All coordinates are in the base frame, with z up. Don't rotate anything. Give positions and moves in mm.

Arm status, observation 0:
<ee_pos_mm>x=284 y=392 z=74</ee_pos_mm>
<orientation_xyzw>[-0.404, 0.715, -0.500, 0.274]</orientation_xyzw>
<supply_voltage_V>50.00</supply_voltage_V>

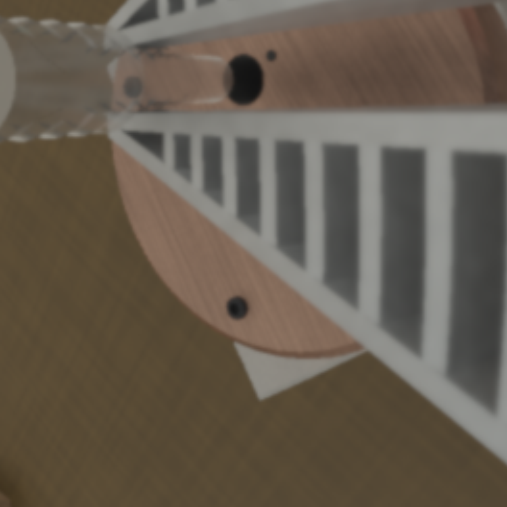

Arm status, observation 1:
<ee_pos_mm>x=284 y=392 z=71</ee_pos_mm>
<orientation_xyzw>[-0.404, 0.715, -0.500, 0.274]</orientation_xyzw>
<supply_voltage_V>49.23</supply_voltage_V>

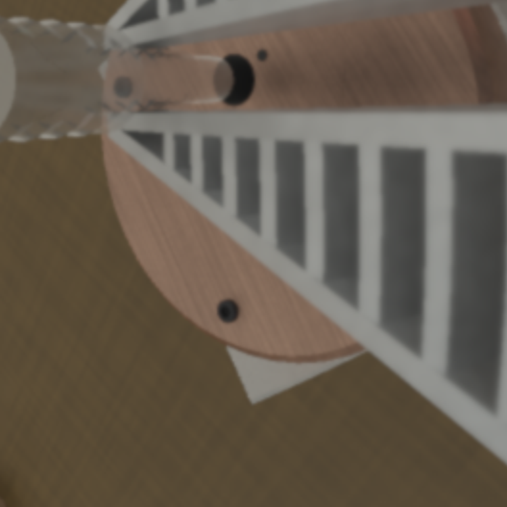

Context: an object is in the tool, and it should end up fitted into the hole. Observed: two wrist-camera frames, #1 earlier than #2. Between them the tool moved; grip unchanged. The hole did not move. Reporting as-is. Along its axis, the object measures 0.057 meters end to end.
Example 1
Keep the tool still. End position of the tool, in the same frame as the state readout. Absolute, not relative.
x=284 y=392 z=71
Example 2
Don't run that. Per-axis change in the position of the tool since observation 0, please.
x=0 y=0 z=-3
